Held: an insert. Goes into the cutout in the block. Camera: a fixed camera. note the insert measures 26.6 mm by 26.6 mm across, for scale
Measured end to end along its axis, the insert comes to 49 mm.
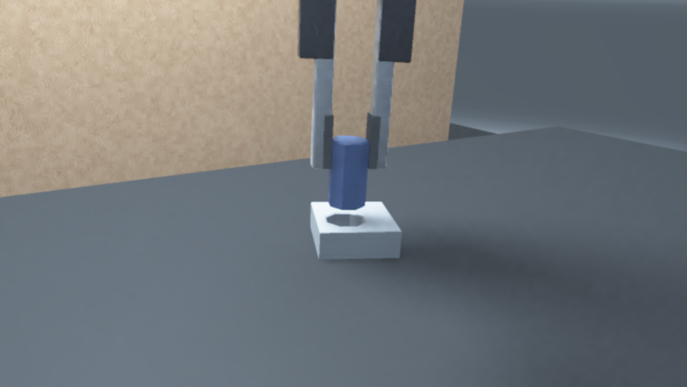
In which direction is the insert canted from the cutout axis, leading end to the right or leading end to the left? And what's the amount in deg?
0°
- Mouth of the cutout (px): [345, 219]
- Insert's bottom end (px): [346, 204]
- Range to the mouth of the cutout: 38.6 cm
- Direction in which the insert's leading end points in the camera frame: [-0.05, 0.95, 0.31]
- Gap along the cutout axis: 11.4 mm
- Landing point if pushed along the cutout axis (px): [345, 219]
